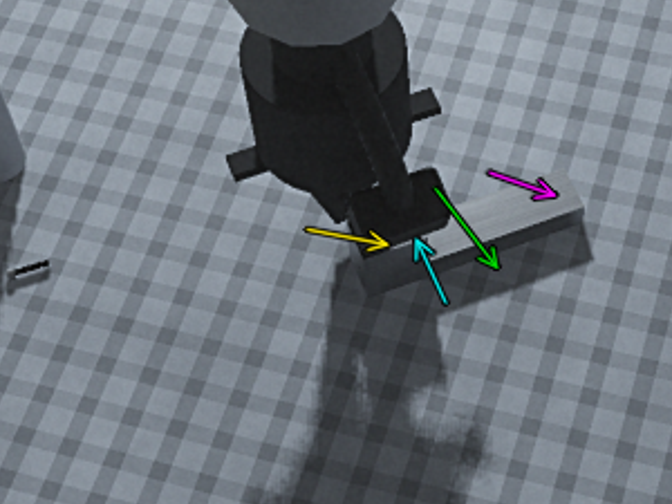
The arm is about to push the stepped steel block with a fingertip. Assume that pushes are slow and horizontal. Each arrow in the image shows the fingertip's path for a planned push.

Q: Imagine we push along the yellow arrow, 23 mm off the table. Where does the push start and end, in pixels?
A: From (306, 229) to (386, 244)

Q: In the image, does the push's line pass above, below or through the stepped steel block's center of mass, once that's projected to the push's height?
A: Below it

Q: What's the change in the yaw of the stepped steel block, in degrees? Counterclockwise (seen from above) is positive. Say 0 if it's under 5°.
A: 11
